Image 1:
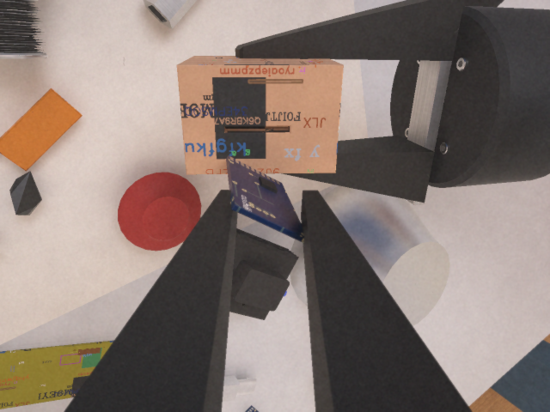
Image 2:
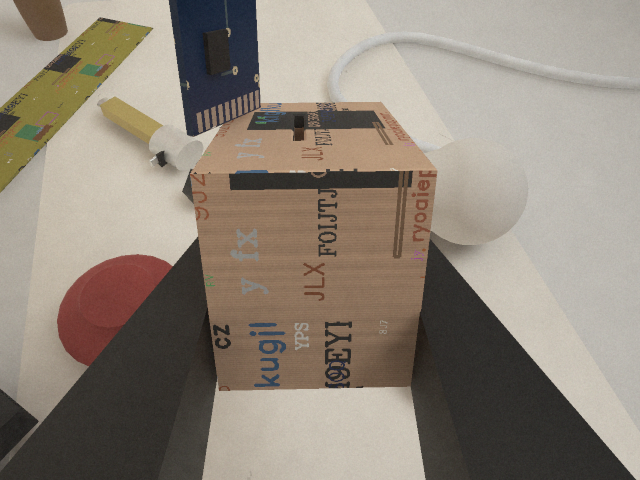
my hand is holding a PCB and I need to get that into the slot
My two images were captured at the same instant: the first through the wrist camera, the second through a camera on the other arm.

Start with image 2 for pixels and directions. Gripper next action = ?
Tilt the PCB's tail end 5° away from the camera, pivoting on its tip. Turn it 30° counterclockwise, as seen from its tail end. Shift the PCB 14 mm right and 2 mm towards the camera. Then slide it straight in.
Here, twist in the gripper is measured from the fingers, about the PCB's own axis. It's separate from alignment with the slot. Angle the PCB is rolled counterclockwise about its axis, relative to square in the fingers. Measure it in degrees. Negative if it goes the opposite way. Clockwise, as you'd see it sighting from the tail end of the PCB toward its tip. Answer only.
-30
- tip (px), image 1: x=254, y=171
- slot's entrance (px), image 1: x=256, y=129
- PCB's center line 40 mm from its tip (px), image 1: x=270, y=220
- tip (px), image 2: x=227, y=120
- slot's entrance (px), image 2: x=298, y=125
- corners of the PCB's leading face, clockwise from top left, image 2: x=187, y=136, x=254, y=107, x=260, y=108, x=193, y=137
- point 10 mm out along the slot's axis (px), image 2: x=297, y=72
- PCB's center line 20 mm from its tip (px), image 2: x=217, y=8
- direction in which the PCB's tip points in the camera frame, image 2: [-0.01, 0.85, 0.53]
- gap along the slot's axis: 1 mm
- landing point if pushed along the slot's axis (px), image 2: x=227, y=125
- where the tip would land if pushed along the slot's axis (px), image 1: x=254, y=170
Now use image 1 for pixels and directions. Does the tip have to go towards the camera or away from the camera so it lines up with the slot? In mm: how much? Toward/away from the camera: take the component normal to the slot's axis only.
towards, 14 mm
